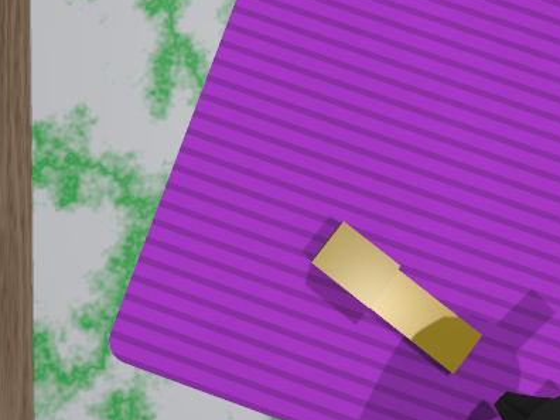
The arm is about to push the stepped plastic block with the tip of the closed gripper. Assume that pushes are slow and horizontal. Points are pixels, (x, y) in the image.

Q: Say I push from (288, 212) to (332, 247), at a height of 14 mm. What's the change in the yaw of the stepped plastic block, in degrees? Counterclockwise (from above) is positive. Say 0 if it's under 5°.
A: 0
